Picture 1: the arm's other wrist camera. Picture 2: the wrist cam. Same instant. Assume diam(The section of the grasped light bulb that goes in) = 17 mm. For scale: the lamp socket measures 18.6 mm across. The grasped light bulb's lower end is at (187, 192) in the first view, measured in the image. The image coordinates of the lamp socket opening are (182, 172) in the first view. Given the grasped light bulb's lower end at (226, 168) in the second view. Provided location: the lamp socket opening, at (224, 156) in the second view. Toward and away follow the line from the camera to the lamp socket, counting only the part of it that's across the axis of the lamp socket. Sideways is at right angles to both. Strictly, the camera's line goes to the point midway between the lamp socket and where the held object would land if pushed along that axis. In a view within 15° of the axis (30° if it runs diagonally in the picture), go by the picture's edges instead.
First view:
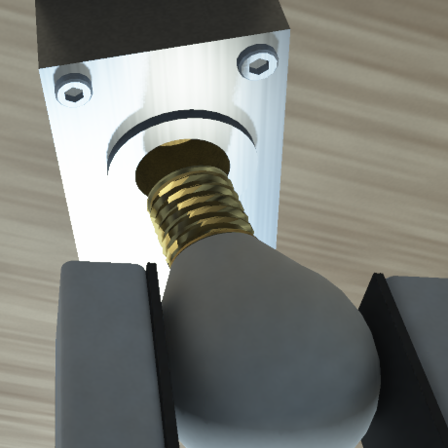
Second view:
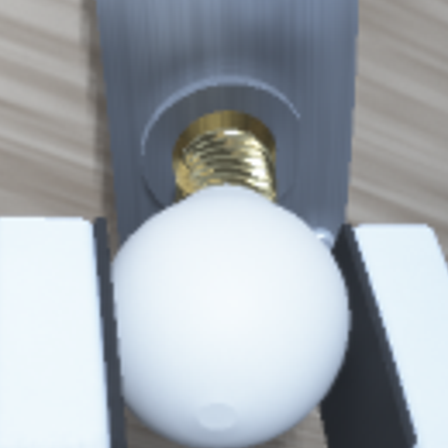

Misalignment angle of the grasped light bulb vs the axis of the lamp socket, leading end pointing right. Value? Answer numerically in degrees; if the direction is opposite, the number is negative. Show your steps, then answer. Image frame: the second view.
Leading end at (226, 168)
50 mm back along its center line: (219, 384)
If it were straight, that would be at (272, 392)
The difference has a component of 51.0 px left
At about 7.65 px/mm, that's 51.0 / 7.65 = 6.7 mm
Its tail end leans asin(6.7 / 50) = 8° that way, so its leading end points right
=> 8
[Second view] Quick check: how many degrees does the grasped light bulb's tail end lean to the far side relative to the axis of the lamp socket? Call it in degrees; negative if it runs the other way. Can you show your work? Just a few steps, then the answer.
Leading end at (226, 168)
50 mm back along its center line: (219, 384)
If it were straight, that would be at (272, 392)
The difference has a component of 15.6 px to the near side
At about 4.97 px/mm, that's 15.6 / 4.97 = 3.1 mm
Its tail end leans asin(3.1 / 50) = 4° that way, so its leading end points to the far side
=> -4
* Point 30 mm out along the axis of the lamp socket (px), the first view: (209, 298)
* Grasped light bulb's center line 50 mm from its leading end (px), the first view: (288, 435)
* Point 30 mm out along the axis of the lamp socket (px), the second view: (250, 271)
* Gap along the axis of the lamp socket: 4.8 mm
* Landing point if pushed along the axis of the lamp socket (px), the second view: (222, 152)
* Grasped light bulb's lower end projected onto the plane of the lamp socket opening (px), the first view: (183, 175)
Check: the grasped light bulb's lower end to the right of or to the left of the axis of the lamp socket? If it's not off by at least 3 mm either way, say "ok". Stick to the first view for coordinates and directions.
ok
